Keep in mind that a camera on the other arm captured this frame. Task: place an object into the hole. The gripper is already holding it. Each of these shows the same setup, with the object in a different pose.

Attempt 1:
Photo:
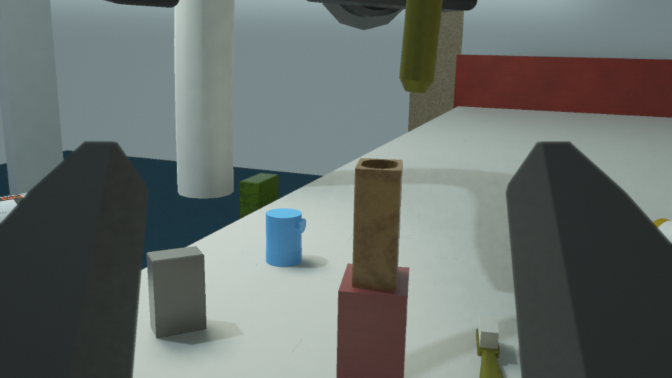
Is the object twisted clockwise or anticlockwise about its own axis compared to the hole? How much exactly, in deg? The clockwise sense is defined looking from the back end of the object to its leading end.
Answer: anticlockwise, 10°
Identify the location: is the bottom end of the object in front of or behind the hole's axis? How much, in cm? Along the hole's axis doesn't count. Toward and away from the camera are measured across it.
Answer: in front, 1.03 cm
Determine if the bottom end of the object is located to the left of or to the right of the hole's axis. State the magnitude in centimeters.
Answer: right, 1.10 cm
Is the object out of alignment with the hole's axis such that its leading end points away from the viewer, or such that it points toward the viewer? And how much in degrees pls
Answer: 0°
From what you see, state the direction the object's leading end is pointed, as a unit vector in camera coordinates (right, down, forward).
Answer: [-0.07, 0.97, 0.24]
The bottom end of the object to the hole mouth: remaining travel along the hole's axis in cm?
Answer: 2.67 cm

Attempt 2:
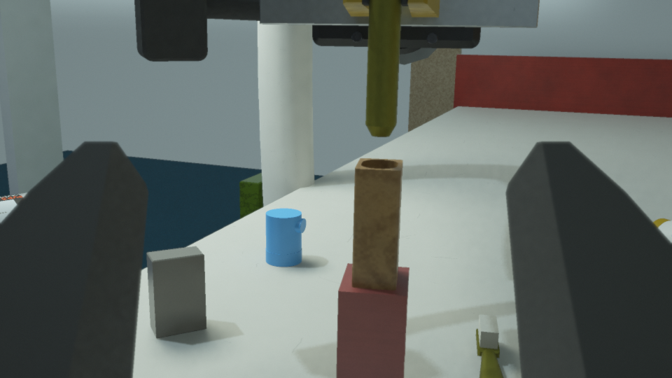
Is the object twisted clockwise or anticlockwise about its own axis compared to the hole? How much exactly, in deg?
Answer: 0°
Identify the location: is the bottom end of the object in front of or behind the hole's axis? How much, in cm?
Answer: 0.00 cm
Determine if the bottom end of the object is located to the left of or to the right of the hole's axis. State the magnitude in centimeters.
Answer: 0.00 cm
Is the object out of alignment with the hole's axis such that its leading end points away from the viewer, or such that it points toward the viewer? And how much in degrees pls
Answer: 0°
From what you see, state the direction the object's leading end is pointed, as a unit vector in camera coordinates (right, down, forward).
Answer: [-0.02, 0.97, 0.23]
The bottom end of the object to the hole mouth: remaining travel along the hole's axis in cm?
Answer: 1.03 cm

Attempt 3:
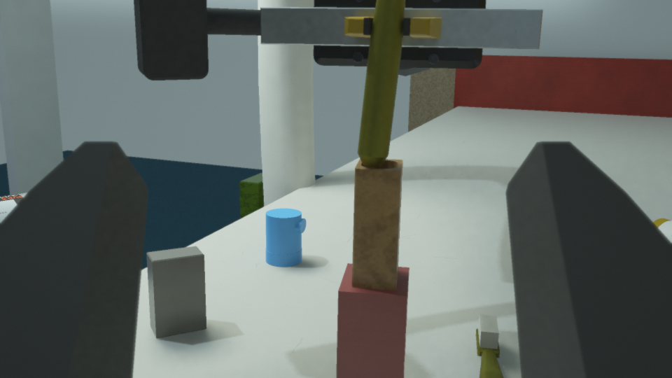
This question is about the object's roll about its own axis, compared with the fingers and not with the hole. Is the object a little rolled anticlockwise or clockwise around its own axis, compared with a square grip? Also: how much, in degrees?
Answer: 0°
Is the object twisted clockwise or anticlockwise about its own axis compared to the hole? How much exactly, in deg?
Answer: 0°
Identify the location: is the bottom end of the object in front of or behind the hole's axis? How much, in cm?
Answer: in front, 0.33 cm
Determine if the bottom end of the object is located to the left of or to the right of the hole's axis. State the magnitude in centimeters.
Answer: left, 0.28 cm
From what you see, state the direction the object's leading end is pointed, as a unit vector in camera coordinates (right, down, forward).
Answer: [-0.10, 0.97, 0.23]
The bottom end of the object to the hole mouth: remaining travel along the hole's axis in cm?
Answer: 0.04 cm

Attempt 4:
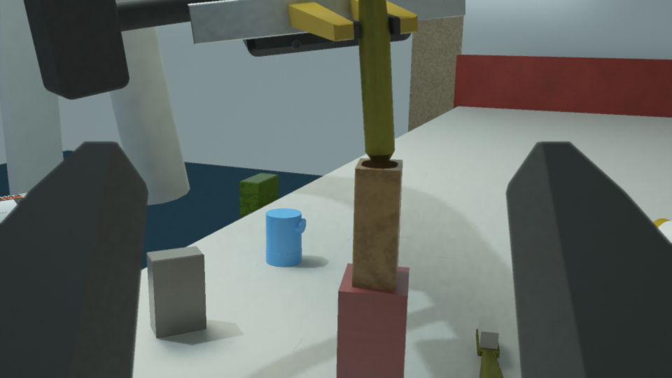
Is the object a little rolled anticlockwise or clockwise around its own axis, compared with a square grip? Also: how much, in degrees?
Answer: clockwise, 14°
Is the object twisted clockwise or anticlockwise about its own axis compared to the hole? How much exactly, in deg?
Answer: anticlockwise, 6°
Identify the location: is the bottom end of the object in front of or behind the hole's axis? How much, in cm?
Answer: behind, 0.45 cm
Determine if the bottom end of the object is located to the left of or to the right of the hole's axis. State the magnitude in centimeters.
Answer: right, 0.02 cm
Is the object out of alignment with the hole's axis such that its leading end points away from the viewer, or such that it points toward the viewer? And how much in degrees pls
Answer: away, 8°
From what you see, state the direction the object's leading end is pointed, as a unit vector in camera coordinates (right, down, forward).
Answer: [0.08, 0.93, 0.36]
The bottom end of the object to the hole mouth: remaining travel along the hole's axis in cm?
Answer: 0.09 cm

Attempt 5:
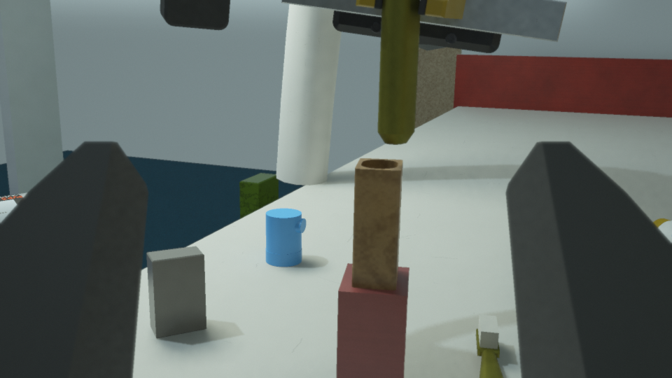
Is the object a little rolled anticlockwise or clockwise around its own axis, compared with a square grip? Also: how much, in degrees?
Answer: clockwise, 26°
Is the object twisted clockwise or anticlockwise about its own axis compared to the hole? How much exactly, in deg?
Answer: clockwise, 29°
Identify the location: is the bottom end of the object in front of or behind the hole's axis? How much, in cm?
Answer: in front, 0.05 cm
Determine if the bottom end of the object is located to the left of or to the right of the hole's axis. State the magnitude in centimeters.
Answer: right, 0.54 cm
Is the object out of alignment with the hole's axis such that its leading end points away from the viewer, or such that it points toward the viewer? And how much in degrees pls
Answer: 0°
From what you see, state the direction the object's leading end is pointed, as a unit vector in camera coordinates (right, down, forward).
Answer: [-0.02, 0.97, 0.23]
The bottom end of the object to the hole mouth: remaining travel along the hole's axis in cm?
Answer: 0.79 cm

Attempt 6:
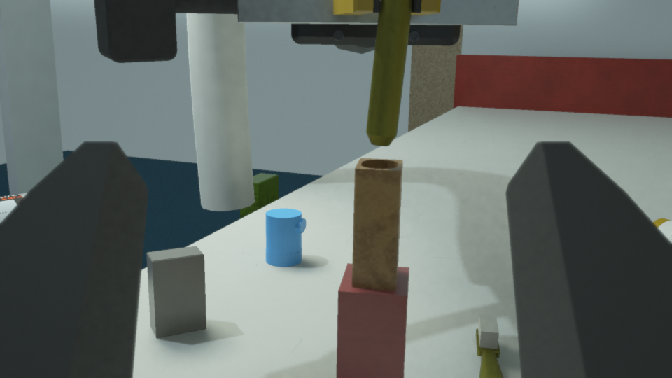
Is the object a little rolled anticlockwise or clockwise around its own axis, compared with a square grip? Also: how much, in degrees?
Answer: clockwise, 8°
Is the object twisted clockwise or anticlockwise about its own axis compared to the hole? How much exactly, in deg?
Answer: anticlockwise, 1°
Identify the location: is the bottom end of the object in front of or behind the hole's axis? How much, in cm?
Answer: in front, 0.28 cm
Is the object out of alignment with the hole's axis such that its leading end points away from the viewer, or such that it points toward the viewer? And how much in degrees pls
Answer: away, 1°
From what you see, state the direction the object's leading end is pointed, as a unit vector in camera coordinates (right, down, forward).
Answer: [-0.09, 0.96, 0.25]
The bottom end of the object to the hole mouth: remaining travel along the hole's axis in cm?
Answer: 0.77 cm

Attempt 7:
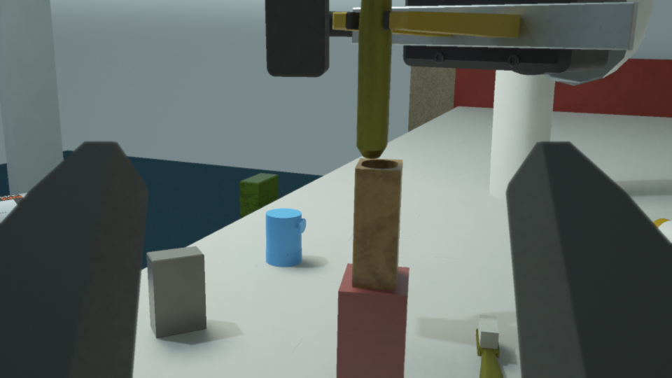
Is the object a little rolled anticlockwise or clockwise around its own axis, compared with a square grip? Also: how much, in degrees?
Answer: anticlockwise, 28°
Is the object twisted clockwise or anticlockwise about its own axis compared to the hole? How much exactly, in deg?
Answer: clockwise, 2°
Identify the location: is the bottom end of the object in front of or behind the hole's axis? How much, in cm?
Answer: behind, 0.02 cm
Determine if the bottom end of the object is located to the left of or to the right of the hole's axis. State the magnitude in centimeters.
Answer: left, 0.29 cm
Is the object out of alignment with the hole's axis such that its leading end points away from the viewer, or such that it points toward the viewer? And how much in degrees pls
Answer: away, 9°
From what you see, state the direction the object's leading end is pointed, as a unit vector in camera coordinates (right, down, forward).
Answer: [0.00, 0.92, 0.39]
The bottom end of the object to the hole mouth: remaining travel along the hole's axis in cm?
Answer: 0.33 cm

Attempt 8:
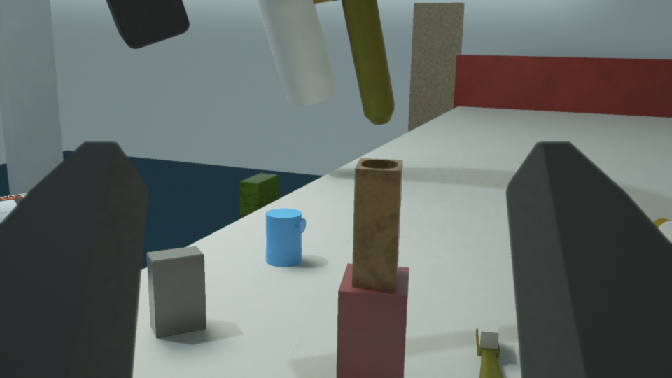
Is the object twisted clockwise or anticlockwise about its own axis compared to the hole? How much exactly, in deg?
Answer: 0°
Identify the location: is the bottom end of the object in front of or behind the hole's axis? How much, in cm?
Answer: behind, 0.02 cm
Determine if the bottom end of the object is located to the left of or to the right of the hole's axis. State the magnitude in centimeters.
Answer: 0.00 cm
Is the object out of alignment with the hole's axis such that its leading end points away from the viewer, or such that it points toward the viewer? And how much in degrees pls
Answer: away, 18°
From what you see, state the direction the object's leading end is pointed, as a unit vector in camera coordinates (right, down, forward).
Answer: [0.21, 0.85, 0.49]
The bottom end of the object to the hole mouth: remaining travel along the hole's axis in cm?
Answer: 1.60 cm
